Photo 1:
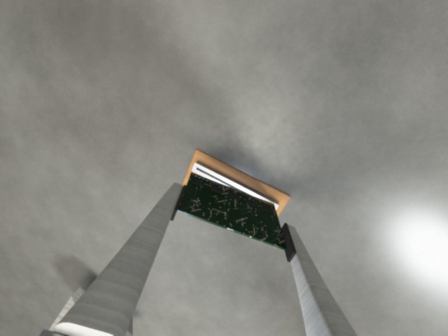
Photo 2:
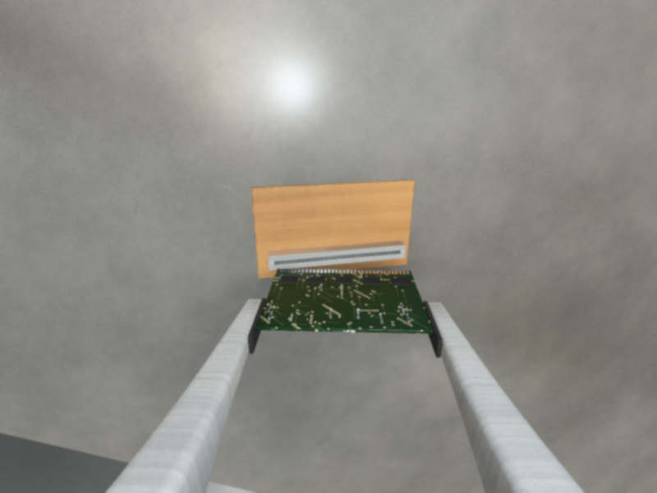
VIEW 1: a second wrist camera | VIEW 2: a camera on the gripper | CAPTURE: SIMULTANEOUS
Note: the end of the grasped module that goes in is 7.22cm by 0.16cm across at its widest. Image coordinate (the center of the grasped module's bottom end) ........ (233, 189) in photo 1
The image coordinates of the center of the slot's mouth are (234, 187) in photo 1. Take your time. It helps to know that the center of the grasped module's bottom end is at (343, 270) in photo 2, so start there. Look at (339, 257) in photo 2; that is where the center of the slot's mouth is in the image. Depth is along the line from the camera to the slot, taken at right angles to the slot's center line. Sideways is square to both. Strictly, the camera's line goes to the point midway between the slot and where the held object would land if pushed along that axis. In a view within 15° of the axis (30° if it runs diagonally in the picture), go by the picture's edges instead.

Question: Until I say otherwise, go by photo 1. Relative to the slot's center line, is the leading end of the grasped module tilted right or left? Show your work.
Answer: Leading end at (233, 189)
50 mm back along its center line: (233, 228)
If it were straight, that would be at (215, 221)
The difference has a component of 19.1 px right
At about 1.64 px/mm, that's 19.1 / 1.64 = 11.6 mm
Its tail end leans asin(11.6 / 50) = 13° that way, so its leading end points left
Answer: Left

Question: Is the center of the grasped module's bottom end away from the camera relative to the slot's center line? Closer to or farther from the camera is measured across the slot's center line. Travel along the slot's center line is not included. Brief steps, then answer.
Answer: Photo 1: leading end at (233, 189), slot at (234, 187)
Photo 2: leading end at (343, 270), slot at (339, 257)
Let g be the gap along the axis, d the offset away from photo 1's camera, and s the offset to the right in photo 1
s ≈ -0.1 mm
In photo 1 it looks 1.3 mm out along the axis: 0.45 g + 0.89 d = 1.3
In photo 2 it looks 7.5 mm out along the axis: 0.48 g - 0.77 d - 0.42 s = 7.5
Solving: g = 9.9 mm, d = -3.5 mm
Answer: No
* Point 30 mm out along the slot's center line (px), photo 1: (225, 203)
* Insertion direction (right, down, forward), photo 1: [0.24, -0.31, 0.92]
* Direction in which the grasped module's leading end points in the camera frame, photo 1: [0.03, -0.39, 0.92]
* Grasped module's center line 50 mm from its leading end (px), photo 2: (344, 327)
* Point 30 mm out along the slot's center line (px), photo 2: (353, 283)
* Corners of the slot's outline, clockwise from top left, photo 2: (275, 260), (399, 250), (399, 253), (275, 264)
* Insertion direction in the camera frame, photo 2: [-0.21, -0.38, 0.90]
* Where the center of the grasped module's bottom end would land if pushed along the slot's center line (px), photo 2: (339, 262)
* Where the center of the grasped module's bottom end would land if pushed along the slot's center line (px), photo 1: (235, 184)

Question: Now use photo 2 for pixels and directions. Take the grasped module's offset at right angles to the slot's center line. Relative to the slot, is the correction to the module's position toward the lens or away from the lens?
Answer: Toward the lens
